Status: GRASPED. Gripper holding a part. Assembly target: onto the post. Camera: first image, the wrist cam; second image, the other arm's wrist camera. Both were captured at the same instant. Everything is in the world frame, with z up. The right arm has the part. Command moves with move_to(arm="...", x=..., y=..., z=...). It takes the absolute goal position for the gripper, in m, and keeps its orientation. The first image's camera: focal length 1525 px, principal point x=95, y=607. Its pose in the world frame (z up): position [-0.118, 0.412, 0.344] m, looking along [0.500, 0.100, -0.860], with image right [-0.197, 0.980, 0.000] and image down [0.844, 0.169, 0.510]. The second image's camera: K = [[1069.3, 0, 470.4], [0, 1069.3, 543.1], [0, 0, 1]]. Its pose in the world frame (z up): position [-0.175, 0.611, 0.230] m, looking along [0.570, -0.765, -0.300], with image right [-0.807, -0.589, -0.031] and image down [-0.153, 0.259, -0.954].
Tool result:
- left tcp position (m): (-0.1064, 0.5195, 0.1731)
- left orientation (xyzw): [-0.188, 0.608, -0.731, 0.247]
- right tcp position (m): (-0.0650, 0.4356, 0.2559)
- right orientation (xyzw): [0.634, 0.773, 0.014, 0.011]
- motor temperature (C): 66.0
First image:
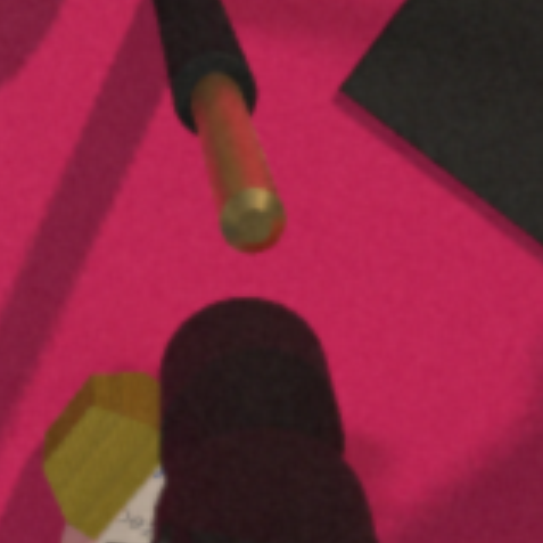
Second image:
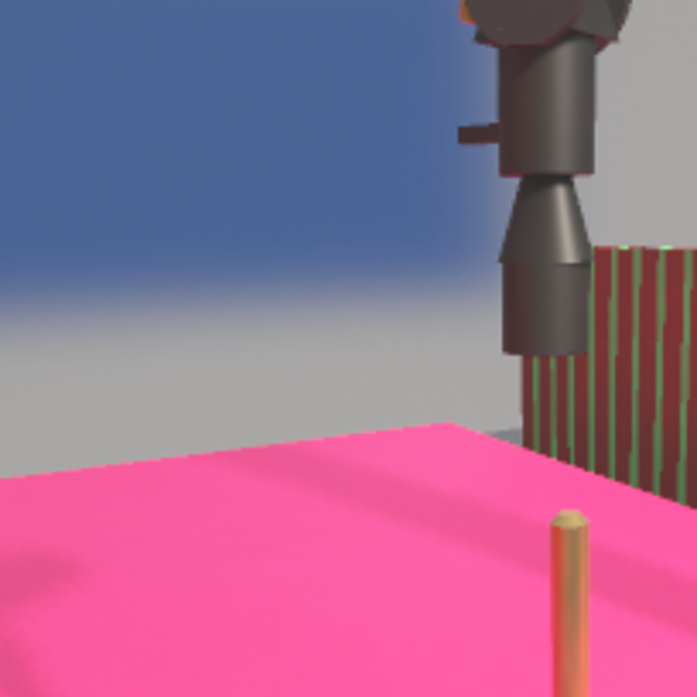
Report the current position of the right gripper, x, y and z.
(-0.0650, 0.4356, 0.2559)

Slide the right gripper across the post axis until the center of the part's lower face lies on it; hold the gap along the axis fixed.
move_to(arm="right", x=-0.0716, y=0.4379, z=0.2559)
